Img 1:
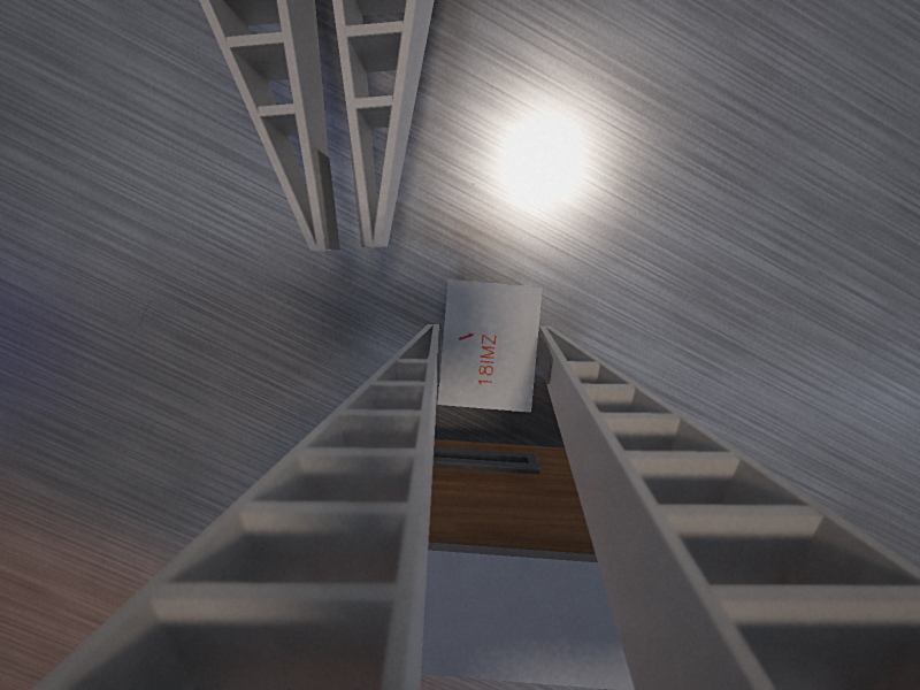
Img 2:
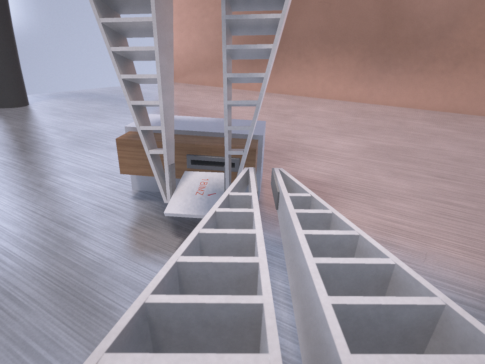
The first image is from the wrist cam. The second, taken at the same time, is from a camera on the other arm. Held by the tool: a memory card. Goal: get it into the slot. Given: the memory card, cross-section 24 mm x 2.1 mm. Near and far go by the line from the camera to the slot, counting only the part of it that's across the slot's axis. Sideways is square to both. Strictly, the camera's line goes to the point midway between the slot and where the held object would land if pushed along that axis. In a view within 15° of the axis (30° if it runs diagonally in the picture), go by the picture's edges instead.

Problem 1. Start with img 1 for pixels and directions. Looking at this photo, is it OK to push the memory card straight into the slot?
No. Tilt the memory card's back end 14 deg to the near side, pivoting on its leading end. Roll it 3 deg clockwise, as seen from its back end. Then push it straight in.
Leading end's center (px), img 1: x=484, y=408
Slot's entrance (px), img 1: x=481, y=457
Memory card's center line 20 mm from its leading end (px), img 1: x=490, y=330
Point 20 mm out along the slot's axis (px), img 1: x=486, y=385
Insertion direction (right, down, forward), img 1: [-0.06, 0.97, 0.25]
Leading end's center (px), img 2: x=207, y=173
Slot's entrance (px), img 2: x=212, y=163
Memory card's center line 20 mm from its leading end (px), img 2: x=197, y=198
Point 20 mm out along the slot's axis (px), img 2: x=204, y=177
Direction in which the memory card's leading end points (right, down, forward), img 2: [0.14, -0.60, 0.79]
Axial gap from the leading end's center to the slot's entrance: 13.8 mm
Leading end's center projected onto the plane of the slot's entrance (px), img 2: x=213, y=164
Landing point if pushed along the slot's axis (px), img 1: x=480, y=456

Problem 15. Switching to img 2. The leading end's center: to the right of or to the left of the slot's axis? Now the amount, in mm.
0.3 mm right
